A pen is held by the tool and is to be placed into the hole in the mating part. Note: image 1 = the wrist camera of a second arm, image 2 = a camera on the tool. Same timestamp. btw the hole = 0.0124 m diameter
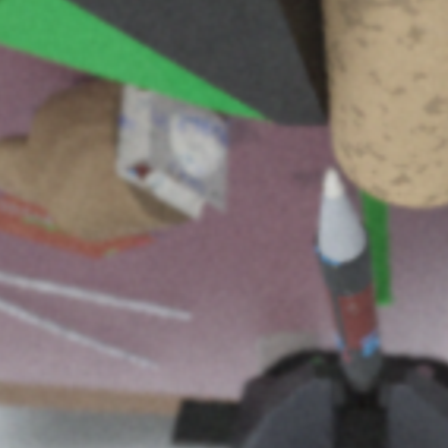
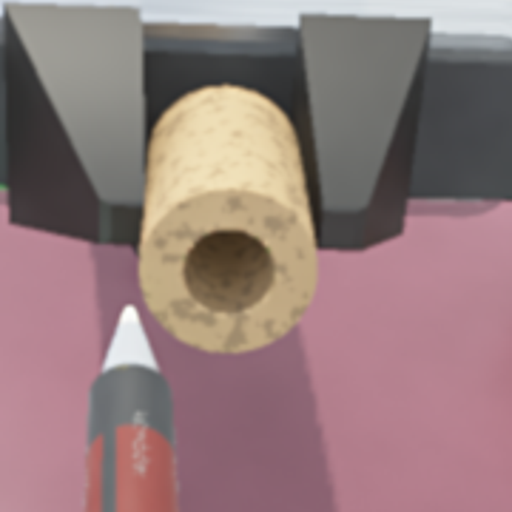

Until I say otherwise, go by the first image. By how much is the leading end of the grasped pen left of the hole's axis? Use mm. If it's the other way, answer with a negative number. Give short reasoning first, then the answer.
Leading end at [330, 170], hole at [417, 133]
Gap along the axis ≈ 11.1 mm
Pushed straight in, it lands at [326, 126]
Its miss has a component of 91.0 px left
Scale that way ≈ 7.1 px/mm
Offset = 91.0 / 7.1 = 12.8 mm
Answer: +12.8
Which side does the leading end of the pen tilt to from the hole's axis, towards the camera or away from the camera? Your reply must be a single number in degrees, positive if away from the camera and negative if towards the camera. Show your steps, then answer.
Leading end at [330, 170]
50 mm back along its center line: [352, 302]
If it were straight, that would be at [342, 307]
The difference has a component of 4.6 px away from the camera
At about 4.54 px/mm, that's 4.6 / 4.54 = 1.0 mm
Its rear end leans asin(1.0 / 50) = 1° that way, so its leading end points towards the camera
Answer: -1
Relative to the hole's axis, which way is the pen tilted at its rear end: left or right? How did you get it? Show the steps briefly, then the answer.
Leading end at [330, 170]
50 mm back along its center line: [352, 302]
If it were straight, that would be at [342, 307]
The difference has a component of 10.1 px right
At about 4.87 px/mm, that's 10.1 / 4.87 = 2.1 mm
Its rear end leans asin(2.1 / 50) = 2° that way, so its leading end points left
Answer: Right
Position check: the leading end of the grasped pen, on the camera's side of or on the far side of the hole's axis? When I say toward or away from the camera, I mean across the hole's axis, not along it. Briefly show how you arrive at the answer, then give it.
The first image: leading end at [330, 170], hole at [417, 133]
The second image: leading end at [129, 310], hole at [228, 273]
Let g be the gap along the axis, d the offset away from the first image's camera, and s the offset to the right in the first image
s ≈ -12.8 mm
In the first image it looks 6.6 mm out along the axis: 0.6 g - 0.79 d - 0.08 s = 6.6
In the second image it looks 4.0 mm out along the axis: 0.41 g + 0.9 d + 0.14 s = 4.0
Solving: g = 11.1 mm, d = 1.4 mm
Answer: Far side
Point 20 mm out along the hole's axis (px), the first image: [412, 207]
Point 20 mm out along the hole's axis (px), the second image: [231, 341]
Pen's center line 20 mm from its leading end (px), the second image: [130, 389]
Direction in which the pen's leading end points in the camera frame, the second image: [-0.04, -0.57, 0.82]
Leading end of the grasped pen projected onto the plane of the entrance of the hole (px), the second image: [132, 273]
